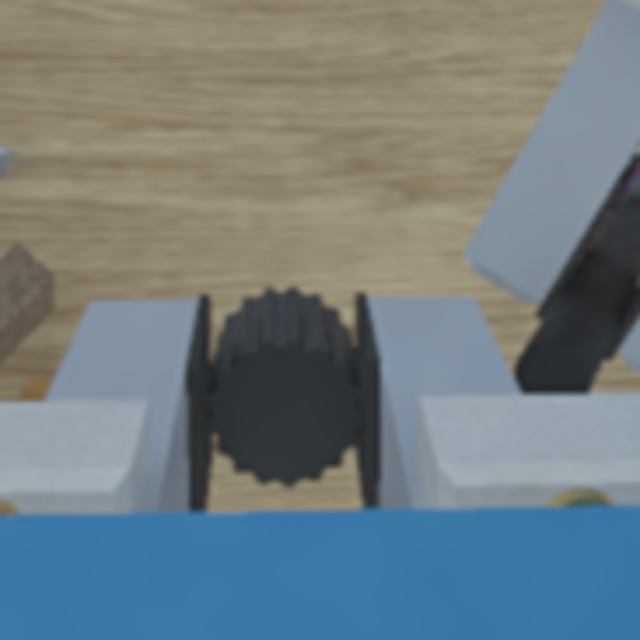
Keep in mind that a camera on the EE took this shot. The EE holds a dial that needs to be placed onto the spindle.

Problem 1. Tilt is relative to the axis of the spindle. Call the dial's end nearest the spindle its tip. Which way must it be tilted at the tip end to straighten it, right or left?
right
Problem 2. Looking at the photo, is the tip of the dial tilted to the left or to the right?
To the left.
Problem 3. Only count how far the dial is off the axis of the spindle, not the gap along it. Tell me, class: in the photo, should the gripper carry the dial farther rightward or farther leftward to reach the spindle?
It should carry it farther rightward.
